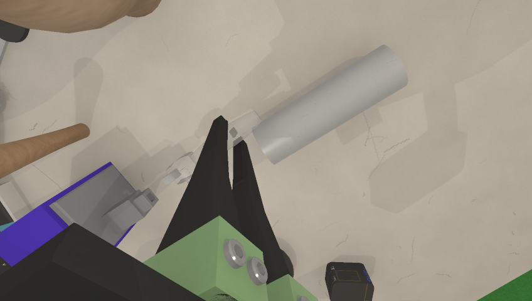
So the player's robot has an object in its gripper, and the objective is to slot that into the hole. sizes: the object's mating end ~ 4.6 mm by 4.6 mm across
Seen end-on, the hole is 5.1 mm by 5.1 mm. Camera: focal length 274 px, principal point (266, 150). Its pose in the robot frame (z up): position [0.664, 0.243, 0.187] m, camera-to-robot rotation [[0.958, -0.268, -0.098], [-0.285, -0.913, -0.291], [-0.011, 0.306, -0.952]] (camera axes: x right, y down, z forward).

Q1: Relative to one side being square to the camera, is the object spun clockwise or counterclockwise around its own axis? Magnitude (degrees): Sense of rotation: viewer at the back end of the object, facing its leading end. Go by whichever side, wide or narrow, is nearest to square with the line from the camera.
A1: Can't tell exactly from this view: probably between 31.0° clockwise and 19.0° counterclockwise. I'd look again from closer, or from another side.

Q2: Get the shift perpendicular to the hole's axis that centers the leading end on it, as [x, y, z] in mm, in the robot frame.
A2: [1.0, -3.4, -0.9]

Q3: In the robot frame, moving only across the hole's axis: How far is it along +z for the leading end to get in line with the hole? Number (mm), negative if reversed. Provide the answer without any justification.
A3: -0.9

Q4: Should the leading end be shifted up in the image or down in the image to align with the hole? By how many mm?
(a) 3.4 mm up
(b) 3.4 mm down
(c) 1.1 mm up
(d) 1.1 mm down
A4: b

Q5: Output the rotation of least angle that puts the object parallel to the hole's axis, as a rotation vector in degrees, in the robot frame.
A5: [1, -2, -2]

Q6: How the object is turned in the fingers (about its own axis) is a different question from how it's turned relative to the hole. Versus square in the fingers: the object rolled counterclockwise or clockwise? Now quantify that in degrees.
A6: Can't tell exactly from this view: somewhere between 44.0° clockwise and 5.0° counterclockwise. A closer look or another angle would help.

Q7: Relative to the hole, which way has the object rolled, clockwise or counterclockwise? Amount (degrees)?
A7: Hard to tell from this view: somewhere between 28.0° clockwise and 22.0° counterclockwise. A closer look or another angle would help.

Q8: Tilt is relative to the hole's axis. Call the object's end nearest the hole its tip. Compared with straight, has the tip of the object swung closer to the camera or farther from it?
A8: closer

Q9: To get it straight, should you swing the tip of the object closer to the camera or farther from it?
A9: farther

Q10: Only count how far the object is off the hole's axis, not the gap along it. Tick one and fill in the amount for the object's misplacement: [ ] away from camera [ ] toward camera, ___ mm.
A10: Toward camera, 1.5 mm

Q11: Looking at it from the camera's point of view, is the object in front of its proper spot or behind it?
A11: front

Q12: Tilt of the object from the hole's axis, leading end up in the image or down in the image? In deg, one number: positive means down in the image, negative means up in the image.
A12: 2.3

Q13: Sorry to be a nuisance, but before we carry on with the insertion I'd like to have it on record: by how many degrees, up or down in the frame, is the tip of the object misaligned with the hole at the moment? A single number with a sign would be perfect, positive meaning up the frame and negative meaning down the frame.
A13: -2.3°
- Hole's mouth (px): (150, 197)
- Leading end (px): (165, 181)
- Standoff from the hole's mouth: 14.6 mm
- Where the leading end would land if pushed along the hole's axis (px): (146, 193)
